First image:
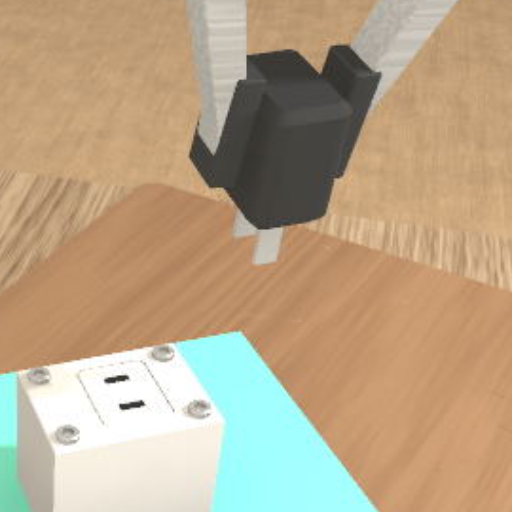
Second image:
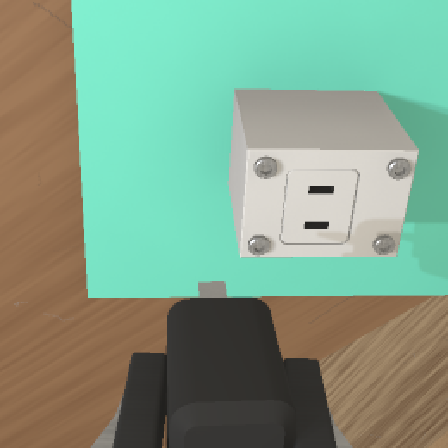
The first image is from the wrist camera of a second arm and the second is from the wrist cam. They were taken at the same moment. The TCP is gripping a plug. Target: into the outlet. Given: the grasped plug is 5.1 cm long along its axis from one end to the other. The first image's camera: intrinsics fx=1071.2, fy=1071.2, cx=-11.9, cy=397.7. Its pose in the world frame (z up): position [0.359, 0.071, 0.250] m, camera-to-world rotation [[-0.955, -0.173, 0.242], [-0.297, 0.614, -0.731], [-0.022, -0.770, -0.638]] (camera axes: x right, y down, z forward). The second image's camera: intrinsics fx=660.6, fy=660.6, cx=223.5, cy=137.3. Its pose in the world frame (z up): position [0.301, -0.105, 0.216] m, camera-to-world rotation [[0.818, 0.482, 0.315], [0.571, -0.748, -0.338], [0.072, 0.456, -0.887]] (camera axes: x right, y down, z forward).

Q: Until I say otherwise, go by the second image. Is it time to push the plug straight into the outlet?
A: Not yet. Swing the plug's back end 2° to the left and 5° further from the camera, pivoting on its tip. Shift the plug 34.1 mm to the right and 8.7 mm further from the camera. Then guide it straight in.
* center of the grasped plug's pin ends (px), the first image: (253, 248)
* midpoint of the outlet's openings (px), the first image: (124, 392)
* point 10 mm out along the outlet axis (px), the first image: (126, 365)
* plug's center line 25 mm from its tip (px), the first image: (269, 171)
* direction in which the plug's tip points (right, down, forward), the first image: [0.01, 0.70, 0.71]
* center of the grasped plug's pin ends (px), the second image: (210, 305)
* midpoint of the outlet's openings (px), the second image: (319, 207)
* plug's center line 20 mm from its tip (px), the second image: (217, 361)
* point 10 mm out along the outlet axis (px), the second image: (325, 226)
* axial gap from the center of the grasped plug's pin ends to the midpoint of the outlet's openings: 42.5 mm
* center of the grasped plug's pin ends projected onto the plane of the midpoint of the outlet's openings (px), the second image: (202, 208)
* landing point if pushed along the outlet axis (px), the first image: (234, 370)
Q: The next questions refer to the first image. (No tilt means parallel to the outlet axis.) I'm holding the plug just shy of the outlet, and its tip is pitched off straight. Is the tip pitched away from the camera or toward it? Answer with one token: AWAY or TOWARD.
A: AWAY
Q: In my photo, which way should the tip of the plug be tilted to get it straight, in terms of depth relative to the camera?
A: Toward the camera
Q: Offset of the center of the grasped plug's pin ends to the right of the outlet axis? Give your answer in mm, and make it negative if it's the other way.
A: 31.3
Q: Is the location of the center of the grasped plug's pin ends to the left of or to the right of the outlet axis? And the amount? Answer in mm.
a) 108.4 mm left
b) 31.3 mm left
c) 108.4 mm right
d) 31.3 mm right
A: d
